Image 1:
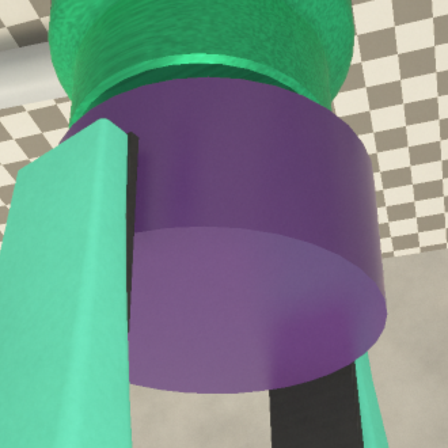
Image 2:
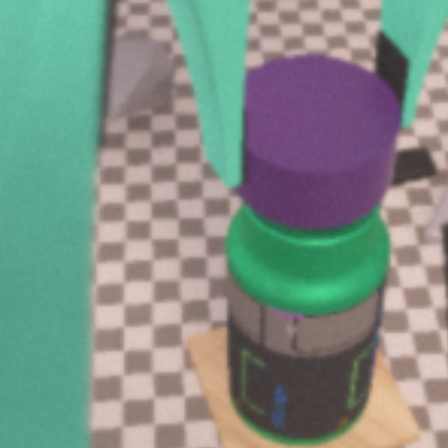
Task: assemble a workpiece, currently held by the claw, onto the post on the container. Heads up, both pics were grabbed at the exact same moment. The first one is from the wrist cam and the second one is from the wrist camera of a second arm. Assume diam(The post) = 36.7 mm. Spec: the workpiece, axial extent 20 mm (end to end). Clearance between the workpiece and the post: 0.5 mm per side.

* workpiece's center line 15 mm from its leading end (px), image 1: [209, 291]
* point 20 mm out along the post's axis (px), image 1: [200, 284]
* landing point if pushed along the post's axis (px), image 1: [211, 155]
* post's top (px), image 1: [200, 161]
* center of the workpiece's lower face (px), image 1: [211, 193]

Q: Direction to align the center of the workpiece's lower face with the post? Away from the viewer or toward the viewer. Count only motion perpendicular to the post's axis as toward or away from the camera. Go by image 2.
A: toward

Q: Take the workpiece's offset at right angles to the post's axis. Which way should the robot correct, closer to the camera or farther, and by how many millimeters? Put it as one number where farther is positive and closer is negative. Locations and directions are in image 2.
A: -1.6 mm
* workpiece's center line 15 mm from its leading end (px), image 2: [313, 125]
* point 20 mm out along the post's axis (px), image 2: [315, 133]
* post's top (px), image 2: [312, 190]
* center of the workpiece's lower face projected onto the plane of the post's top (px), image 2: [309, 185]
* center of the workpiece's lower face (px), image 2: [310, 167]
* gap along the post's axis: 6.5 mm
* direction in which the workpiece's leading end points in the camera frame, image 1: [0.02, -0.89, 0.46]

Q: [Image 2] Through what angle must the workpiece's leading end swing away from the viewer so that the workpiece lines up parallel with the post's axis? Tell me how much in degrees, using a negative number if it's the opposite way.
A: -1.2
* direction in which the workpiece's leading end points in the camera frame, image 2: [-0.06, 0.68, 0.73]

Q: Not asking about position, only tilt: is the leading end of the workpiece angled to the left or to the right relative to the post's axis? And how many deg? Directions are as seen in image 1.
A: right, 1.1°
